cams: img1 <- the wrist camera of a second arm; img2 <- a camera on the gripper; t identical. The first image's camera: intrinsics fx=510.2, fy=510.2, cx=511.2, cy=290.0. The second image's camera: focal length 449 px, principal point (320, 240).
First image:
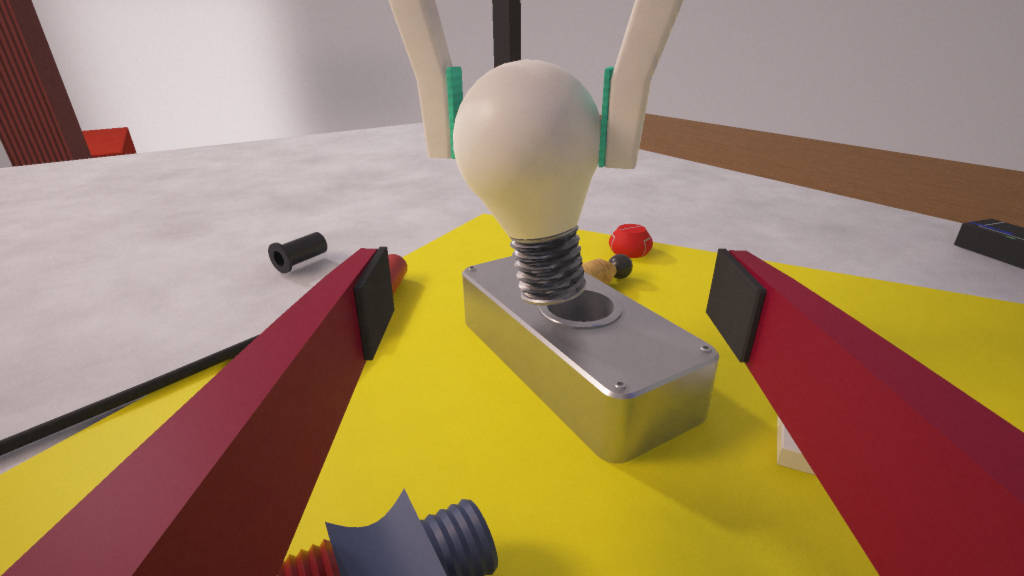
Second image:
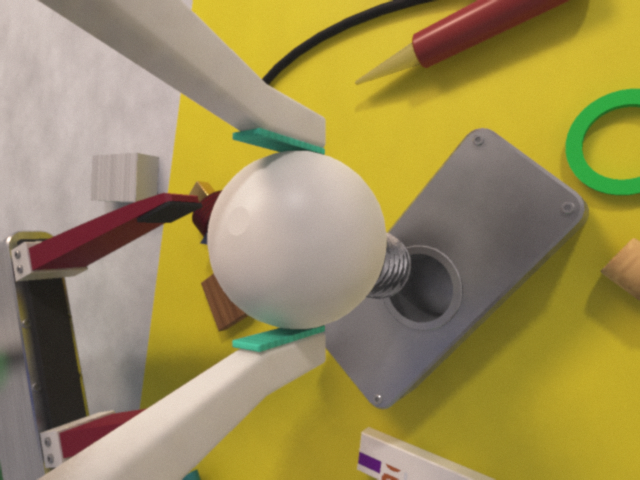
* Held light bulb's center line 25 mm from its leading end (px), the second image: (350, 256)
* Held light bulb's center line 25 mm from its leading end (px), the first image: (542, 229)
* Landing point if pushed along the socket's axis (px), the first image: (552, 315)
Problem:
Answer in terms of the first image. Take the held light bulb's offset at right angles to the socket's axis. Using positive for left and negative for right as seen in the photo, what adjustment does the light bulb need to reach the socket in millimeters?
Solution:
-10.6 mm
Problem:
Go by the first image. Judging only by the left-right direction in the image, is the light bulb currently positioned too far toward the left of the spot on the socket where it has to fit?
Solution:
Yes
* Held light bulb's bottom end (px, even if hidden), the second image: (381, 266)
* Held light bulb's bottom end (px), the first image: (553, 291)
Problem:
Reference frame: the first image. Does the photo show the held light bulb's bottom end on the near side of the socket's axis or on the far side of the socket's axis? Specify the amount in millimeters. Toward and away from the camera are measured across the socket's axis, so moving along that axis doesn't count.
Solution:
9.5 mm to the near side
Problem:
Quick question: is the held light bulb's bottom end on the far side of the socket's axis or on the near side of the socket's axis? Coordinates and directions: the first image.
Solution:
Near side
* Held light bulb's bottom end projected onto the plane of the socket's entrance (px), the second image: (392, 265)
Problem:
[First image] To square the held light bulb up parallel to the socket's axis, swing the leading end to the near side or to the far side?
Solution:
Far side
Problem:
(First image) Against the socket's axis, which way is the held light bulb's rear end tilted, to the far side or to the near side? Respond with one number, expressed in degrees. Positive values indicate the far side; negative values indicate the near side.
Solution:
3
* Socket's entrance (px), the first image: (580, 304)
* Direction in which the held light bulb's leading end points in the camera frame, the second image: [0.54, 0.18, 0.82]
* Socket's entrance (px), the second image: (418, 288)
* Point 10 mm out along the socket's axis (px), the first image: (581, 282)
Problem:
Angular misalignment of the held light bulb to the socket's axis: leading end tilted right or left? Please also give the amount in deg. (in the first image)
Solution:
10° right
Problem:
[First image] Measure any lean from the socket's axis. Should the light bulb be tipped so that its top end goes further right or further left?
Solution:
right
